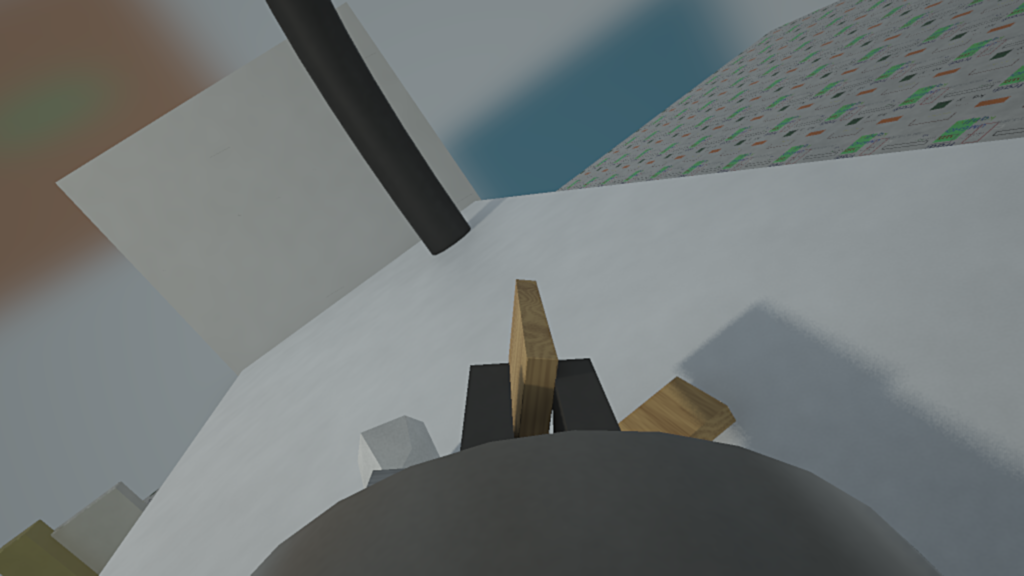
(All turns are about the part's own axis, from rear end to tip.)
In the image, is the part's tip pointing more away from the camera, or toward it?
away
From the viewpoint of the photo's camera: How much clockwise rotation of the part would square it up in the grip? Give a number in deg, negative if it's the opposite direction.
-8
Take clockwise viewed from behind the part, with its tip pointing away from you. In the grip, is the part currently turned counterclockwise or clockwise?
clockwise
